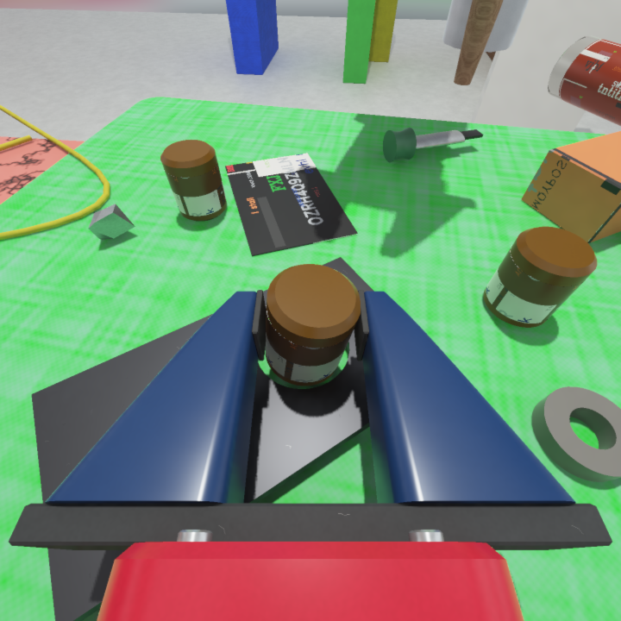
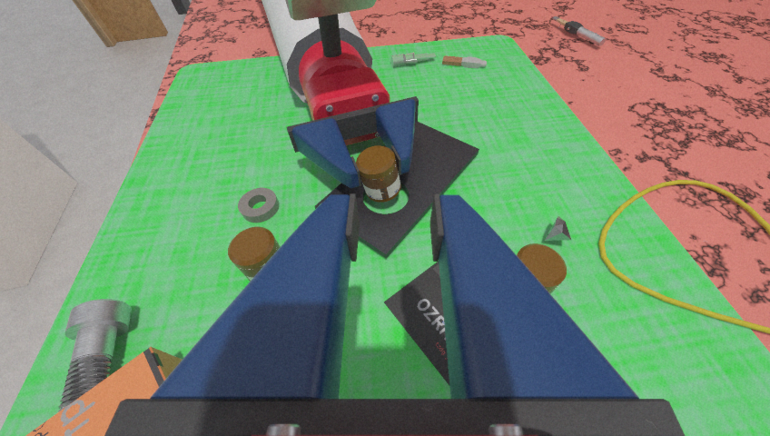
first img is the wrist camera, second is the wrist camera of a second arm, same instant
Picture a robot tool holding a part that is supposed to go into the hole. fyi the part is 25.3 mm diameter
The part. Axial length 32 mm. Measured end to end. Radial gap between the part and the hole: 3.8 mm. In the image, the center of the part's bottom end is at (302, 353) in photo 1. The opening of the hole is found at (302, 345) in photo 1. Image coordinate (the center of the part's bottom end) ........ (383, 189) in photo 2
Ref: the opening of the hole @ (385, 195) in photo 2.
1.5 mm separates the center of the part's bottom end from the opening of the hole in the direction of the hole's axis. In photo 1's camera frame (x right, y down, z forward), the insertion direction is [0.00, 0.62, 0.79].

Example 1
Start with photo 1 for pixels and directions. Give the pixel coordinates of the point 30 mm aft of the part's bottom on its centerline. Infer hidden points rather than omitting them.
(314, 298)

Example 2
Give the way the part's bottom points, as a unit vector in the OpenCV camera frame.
[-0.13, 0.59, 0.80]

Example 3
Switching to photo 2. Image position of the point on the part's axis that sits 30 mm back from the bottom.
(375, 159)

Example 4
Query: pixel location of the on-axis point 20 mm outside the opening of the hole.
(384, 175)

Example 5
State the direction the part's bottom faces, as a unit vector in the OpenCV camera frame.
[0.15, 0.58, 0.80]

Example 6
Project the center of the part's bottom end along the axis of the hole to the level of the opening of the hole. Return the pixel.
(383, 191)

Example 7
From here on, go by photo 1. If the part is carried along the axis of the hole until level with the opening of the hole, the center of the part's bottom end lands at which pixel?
(302, 355)

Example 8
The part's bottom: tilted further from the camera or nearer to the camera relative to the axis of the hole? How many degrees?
Further, 2 deg

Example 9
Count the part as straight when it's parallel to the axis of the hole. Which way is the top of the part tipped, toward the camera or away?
toward

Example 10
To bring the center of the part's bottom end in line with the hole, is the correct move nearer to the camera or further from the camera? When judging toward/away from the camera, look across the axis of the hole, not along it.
Further

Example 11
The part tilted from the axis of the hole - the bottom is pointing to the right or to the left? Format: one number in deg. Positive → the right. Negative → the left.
-7

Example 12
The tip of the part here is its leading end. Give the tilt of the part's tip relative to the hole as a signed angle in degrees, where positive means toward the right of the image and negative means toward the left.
-7°

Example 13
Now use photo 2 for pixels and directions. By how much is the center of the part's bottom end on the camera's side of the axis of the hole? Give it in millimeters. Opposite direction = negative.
-4.0
